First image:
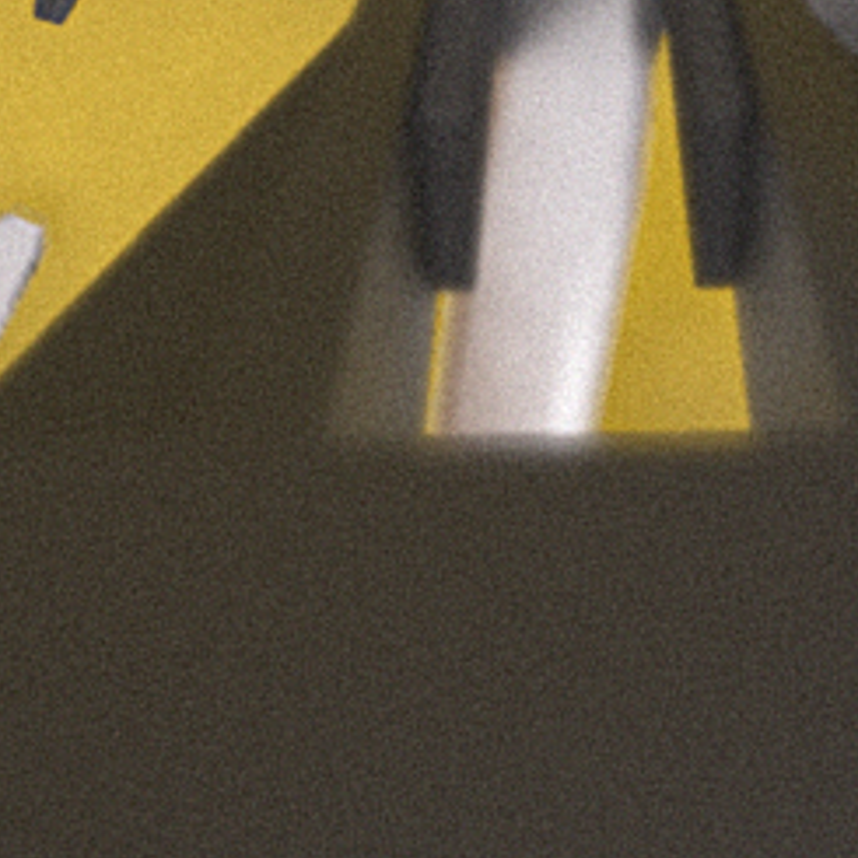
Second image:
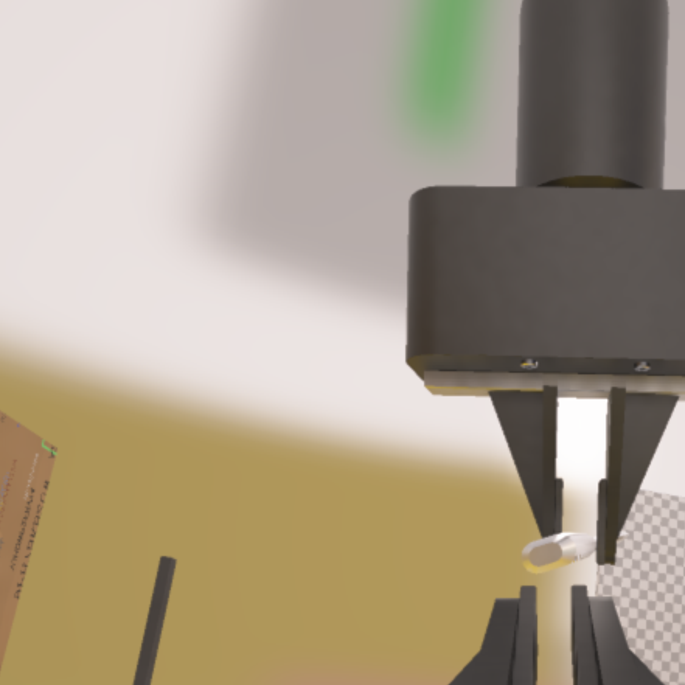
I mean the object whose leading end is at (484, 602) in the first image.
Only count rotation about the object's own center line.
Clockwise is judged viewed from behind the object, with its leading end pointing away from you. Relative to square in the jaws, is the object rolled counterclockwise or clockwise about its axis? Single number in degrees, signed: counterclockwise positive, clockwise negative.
-18.7
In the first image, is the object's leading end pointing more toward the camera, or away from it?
away
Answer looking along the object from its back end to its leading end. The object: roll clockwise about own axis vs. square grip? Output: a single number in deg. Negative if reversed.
18.7
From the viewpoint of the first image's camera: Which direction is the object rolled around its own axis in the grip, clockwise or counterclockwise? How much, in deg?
18.7 degrees clockwise
